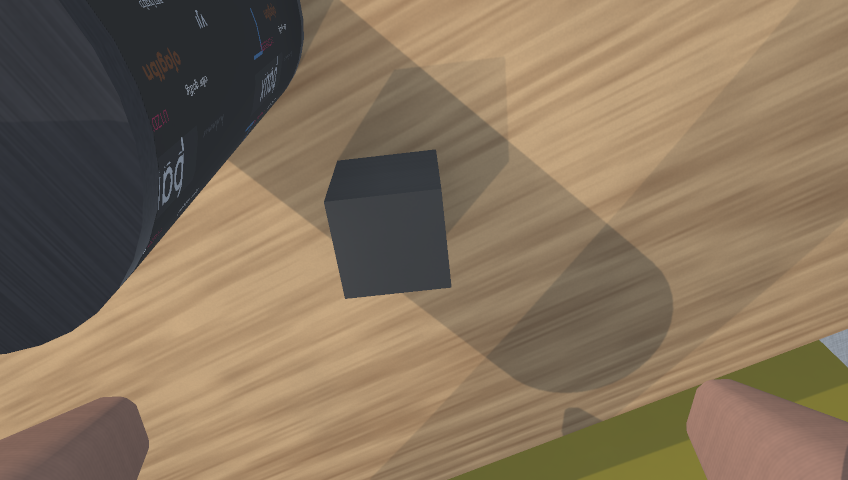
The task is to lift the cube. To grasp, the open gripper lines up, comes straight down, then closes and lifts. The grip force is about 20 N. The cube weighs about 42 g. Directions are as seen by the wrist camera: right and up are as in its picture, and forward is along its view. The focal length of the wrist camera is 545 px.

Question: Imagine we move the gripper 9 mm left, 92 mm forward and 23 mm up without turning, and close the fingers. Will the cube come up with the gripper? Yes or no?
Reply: Yes
